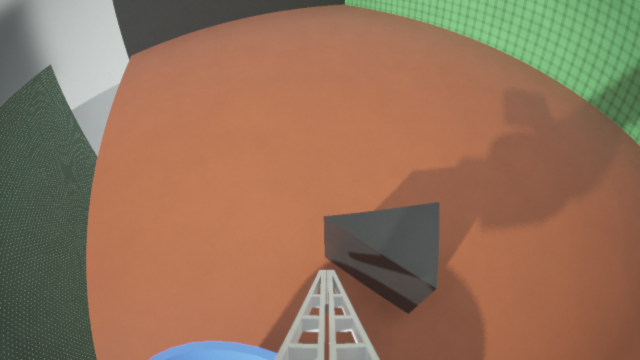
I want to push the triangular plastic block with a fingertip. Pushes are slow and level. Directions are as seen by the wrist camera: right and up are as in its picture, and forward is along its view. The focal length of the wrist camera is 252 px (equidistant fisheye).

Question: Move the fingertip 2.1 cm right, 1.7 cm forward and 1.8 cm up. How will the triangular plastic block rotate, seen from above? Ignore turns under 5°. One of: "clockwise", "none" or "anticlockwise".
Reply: clockwise

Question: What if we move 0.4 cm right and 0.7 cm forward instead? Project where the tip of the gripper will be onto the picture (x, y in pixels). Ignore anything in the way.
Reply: [334, 268]

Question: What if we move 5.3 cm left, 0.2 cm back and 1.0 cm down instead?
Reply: [215, 289]

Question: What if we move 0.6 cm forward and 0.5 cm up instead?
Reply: [326, 259]

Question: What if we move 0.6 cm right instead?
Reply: [339, 274]
